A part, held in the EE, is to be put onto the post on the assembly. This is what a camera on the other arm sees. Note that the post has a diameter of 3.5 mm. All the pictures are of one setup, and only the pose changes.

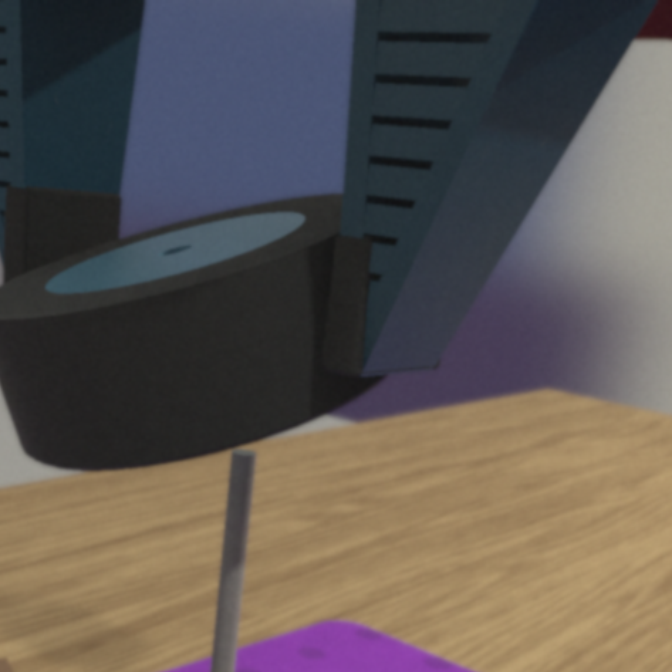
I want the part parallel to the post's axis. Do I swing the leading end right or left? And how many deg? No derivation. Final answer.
left, 20°
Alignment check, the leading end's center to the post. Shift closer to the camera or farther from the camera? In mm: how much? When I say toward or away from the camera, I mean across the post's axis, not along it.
farther, 5.9 mm
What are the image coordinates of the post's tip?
(244, 452)

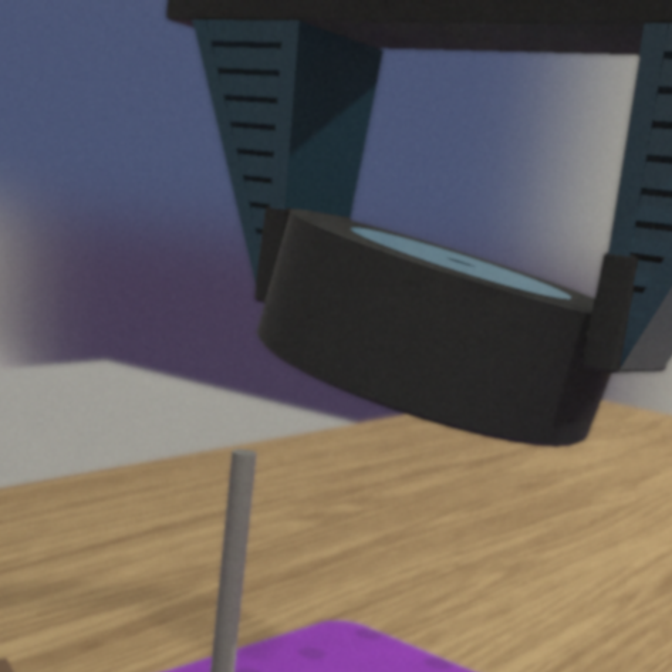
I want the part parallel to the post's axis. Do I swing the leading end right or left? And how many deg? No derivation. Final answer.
right, 10°
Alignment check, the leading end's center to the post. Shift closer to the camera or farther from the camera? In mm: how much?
closer, 18.1 mm
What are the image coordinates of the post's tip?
(244, 452)

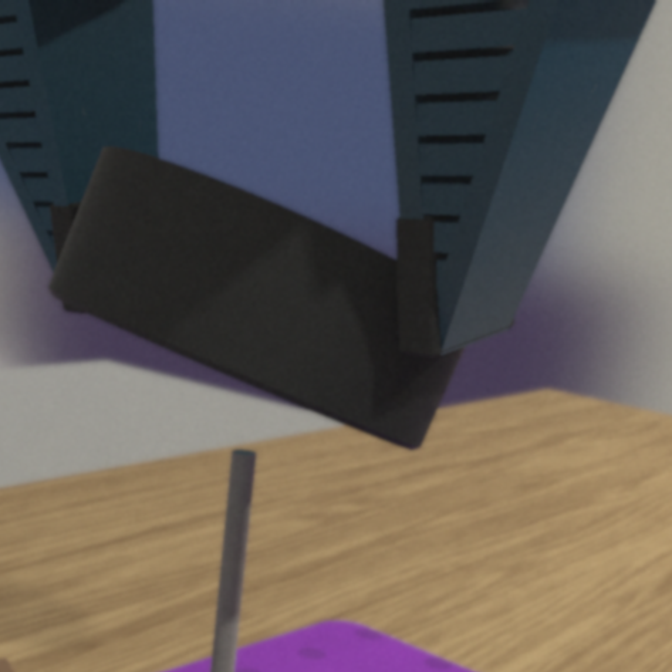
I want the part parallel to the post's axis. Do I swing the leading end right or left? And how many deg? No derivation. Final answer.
right, 17°
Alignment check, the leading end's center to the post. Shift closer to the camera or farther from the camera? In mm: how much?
farther, 7.2 mm
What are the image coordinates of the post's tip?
(244, 452)

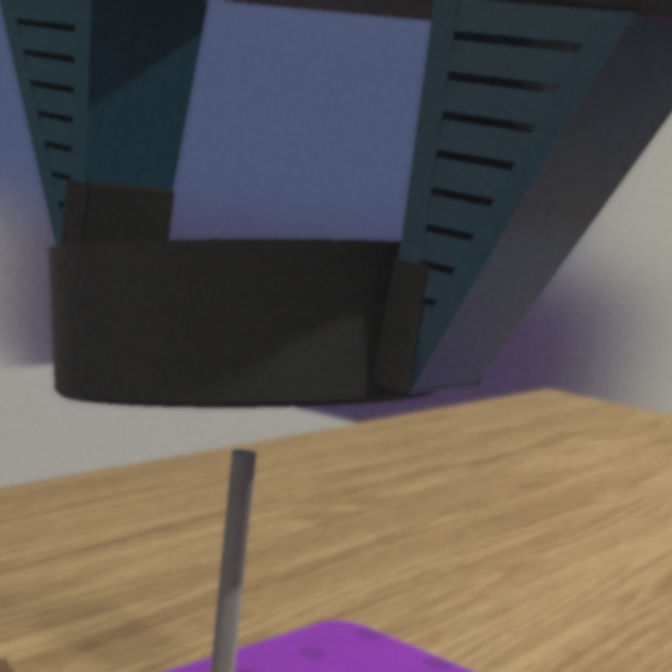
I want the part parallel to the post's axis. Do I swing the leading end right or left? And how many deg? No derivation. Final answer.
left, 7°
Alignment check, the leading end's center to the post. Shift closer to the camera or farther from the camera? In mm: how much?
farther, 1.3 mm
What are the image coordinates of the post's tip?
(244, 452)

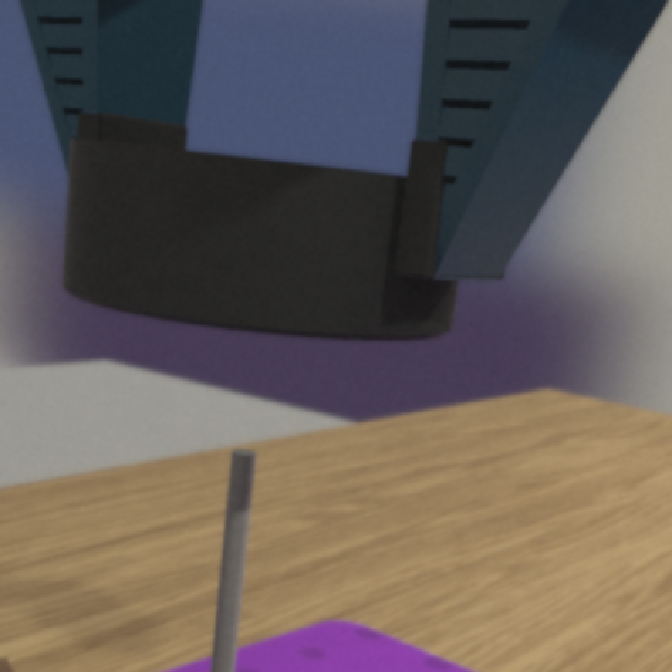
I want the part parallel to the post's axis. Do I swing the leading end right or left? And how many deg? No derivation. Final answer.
0°
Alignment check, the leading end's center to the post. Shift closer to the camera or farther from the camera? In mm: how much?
0.0 mm
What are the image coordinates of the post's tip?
(244, 452)

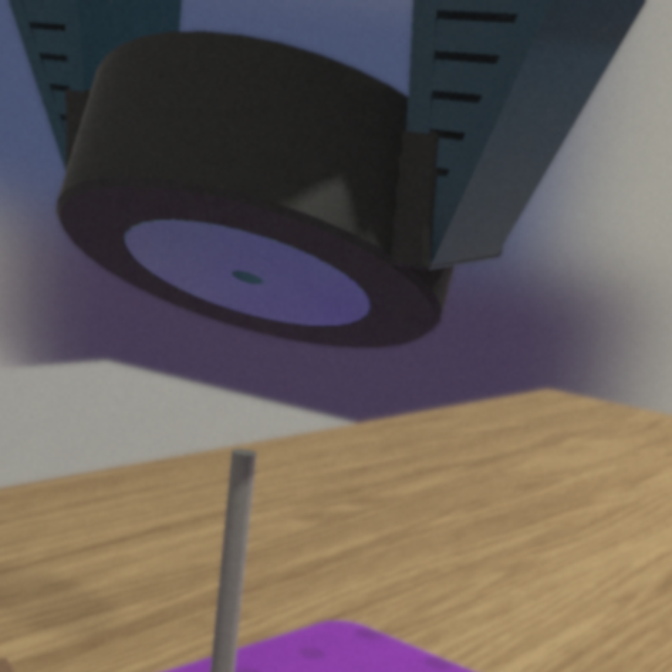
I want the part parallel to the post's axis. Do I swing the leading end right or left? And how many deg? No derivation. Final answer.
right, 10°
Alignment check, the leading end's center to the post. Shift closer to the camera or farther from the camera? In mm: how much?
farther, 1.9 mm
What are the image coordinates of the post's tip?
(244, 452)

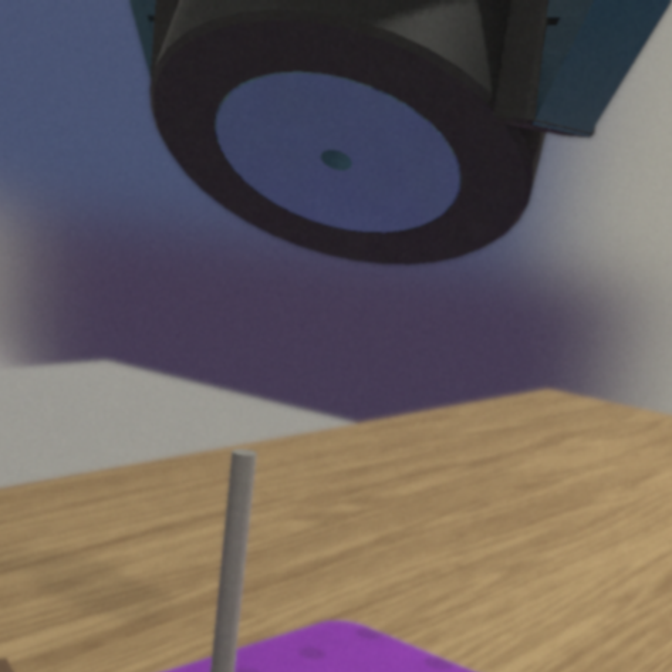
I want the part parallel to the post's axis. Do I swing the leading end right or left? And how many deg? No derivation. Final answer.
right, 10°
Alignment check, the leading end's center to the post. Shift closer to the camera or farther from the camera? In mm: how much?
closer, 2.9 mm
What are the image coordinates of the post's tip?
(244, 452)

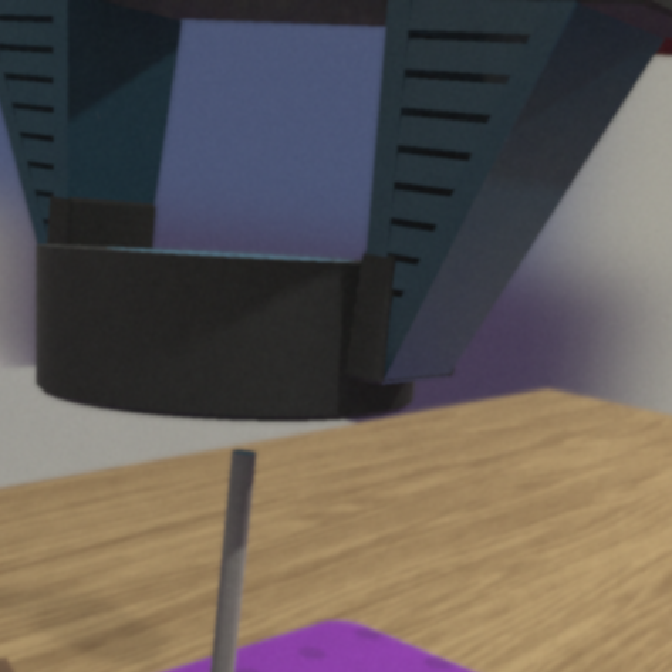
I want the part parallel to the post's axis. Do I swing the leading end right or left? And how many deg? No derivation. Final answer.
left, 3°
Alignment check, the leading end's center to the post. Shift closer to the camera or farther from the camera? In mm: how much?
closer, 2.8 mm
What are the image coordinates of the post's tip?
(244, 452)
